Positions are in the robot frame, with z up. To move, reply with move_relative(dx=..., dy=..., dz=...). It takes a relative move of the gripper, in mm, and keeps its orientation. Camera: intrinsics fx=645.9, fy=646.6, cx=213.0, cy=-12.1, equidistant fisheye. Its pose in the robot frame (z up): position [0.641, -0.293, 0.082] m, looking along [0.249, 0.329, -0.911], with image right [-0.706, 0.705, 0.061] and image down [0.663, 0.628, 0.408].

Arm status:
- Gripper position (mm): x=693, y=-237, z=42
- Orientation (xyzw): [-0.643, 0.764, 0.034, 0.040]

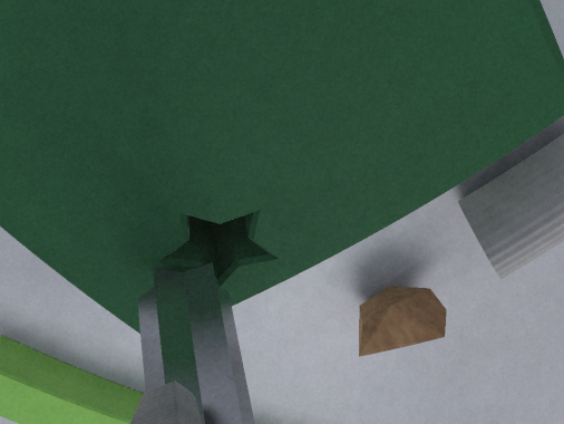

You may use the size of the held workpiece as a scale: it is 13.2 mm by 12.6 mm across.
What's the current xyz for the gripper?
x=693, y=-237, z=42

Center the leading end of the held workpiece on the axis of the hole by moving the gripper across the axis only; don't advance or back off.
move_relative(dx=-7, dy=0, dz=0)

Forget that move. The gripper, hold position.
move_relative(dx=0, dy=0, dz=0)

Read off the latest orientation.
[-0.643, 0.764, 0.034, 0.040]
